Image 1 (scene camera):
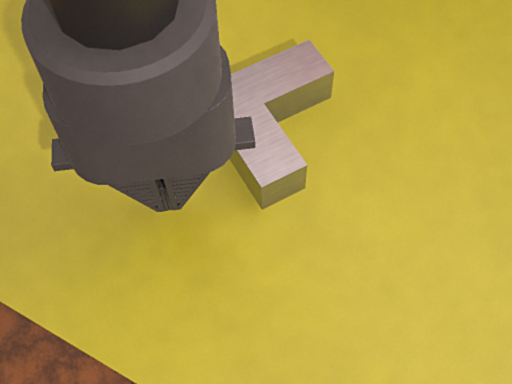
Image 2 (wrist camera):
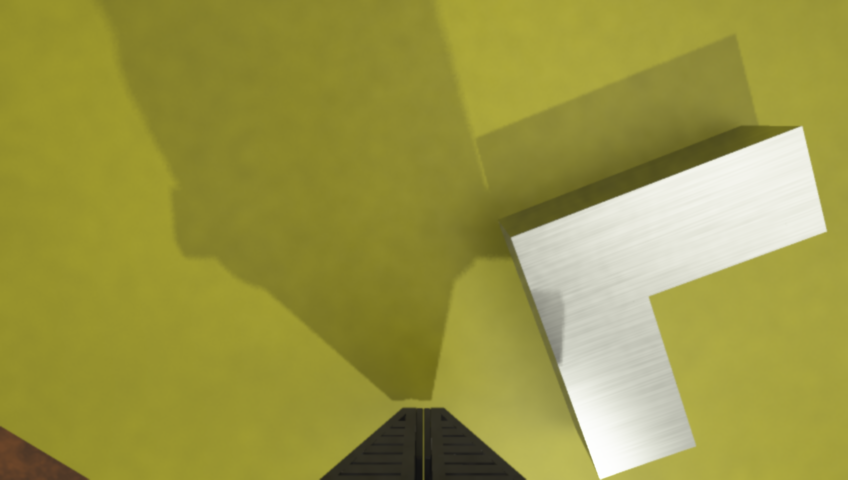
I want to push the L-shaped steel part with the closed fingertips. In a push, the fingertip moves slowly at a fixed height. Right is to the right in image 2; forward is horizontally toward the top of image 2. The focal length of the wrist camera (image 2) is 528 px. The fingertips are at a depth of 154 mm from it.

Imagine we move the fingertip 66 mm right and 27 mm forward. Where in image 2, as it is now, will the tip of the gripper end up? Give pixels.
(656, 345)

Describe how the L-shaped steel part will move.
It slides, and turns counterclockwise by about 35° (seen from above).
